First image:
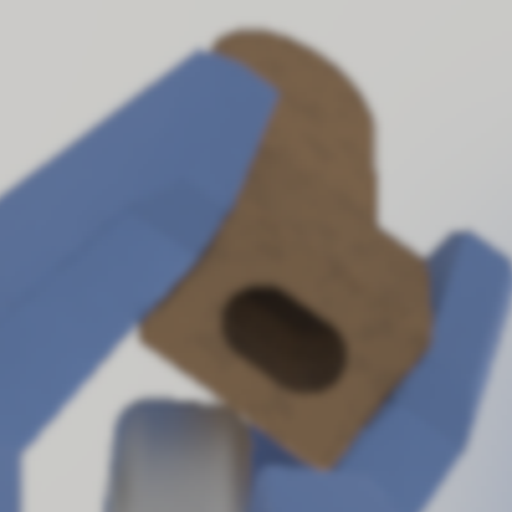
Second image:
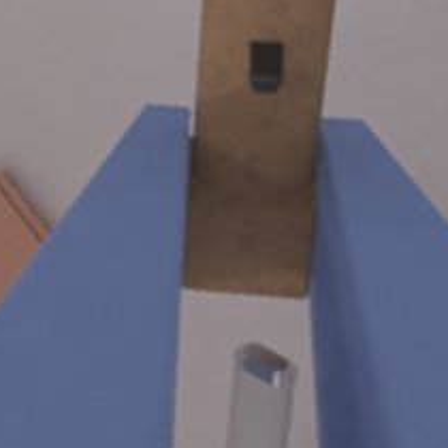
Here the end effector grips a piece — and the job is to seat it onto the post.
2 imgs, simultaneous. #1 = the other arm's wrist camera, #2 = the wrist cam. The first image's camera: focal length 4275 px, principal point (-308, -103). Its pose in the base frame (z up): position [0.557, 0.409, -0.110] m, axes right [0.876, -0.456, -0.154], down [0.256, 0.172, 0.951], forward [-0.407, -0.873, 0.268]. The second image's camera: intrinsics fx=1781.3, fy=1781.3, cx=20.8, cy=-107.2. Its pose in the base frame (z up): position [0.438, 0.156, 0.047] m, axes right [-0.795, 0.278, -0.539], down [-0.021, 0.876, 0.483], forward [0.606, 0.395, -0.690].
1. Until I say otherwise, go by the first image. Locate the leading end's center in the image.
(284, 339)
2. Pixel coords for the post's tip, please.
(183, 430)
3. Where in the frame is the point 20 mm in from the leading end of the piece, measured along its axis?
(288, 192)
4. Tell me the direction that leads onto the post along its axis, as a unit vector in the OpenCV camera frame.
[-0.14, 0.24, -0.96]
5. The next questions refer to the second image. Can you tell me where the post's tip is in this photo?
(266, 356)
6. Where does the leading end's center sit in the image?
(243, 260)
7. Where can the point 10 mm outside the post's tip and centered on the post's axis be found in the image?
(275, 271)
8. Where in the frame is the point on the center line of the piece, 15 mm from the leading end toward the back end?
(256, 123)
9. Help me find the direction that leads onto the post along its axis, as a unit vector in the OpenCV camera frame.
[0.01, 0.82, 0.58]
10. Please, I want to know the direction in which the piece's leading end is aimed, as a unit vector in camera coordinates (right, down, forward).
[0.01, 0.82, 0.58]
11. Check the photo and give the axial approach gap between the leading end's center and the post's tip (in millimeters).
7 mm
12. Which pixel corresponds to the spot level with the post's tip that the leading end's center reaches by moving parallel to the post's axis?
(238, 322)
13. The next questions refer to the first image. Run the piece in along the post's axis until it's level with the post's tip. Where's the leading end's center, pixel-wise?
(282, 401)
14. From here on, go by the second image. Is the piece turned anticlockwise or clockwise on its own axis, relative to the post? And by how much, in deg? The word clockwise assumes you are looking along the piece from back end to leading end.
anticlockwise, 32°
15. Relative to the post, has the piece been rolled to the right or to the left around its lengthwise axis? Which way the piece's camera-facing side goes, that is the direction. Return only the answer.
right
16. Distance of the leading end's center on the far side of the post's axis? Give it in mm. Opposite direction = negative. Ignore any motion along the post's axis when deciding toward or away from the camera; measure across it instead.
3
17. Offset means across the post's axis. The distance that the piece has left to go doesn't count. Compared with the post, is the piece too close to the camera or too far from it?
Too far
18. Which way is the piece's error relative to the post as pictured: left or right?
Left
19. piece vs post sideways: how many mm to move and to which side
3 mm, right
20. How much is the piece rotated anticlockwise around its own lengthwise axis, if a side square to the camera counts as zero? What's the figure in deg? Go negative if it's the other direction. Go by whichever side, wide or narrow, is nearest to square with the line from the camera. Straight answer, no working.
3
